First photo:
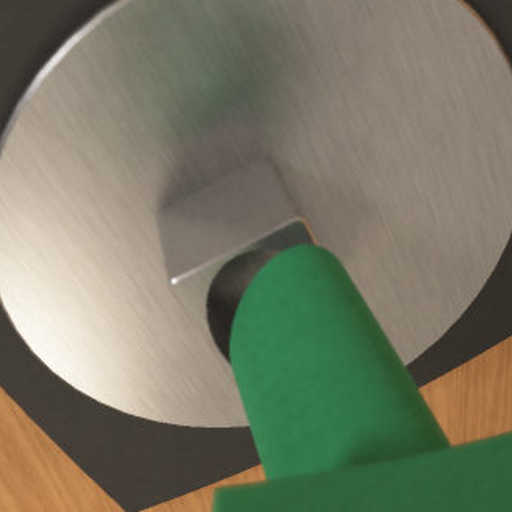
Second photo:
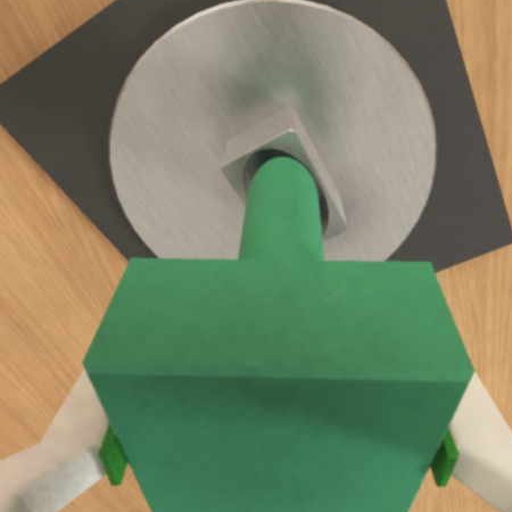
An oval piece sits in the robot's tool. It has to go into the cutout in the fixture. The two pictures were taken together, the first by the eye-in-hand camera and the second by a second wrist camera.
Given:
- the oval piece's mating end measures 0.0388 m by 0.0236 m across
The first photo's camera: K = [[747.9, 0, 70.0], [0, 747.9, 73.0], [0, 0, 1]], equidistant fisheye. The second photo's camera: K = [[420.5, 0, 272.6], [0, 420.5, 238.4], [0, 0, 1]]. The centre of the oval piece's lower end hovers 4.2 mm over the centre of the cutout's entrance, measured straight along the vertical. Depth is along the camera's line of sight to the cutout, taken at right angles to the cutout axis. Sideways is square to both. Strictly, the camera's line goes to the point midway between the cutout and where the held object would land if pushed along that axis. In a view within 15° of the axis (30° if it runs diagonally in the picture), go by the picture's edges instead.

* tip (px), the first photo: (291, 332)
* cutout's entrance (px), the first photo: (277, 324)
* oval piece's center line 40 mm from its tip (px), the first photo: (362, 493)
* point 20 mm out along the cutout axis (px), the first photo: (304, 399)
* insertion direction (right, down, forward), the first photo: [-0.01, -0.37, 0.93]
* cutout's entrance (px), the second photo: (286, 200)
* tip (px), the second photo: (282, 210)
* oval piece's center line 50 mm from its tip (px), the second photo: (279, 330)
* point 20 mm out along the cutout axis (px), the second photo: (287, 233)
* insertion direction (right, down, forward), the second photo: [0.01, -0.56, 0.83]
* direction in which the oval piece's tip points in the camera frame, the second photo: [0.03, -0.61, 0.79]
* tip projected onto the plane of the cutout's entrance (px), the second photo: (282, 204)
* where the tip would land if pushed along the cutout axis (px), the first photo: (286, 318)

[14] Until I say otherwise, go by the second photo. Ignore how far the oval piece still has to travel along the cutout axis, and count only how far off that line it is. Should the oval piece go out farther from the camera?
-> No

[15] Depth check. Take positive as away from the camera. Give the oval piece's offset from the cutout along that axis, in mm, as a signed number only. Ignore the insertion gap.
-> +1.5

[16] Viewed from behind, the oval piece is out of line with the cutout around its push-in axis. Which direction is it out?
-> Clockwise

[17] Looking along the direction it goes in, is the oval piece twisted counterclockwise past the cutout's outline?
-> No.

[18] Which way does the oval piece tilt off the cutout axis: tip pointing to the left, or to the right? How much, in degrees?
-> right, 1°

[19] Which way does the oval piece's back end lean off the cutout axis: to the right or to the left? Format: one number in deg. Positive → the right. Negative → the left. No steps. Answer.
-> -1

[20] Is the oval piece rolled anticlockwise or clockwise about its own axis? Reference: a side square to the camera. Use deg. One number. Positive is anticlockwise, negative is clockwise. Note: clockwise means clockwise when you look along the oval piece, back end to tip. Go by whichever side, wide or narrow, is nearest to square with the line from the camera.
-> 1

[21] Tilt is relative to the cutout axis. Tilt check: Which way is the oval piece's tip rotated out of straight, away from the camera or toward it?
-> The tip is rotated 3° toward the camera.

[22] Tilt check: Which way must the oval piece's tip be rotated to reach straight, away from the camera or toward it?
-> The tip must be rotated 3° away from the camera.

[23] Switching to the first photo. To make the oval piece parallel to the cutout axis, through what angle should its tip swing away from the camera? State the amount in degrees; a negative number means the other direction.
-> -3

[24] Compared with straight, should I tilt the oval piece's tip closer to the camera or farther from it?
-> Closer to the camera.
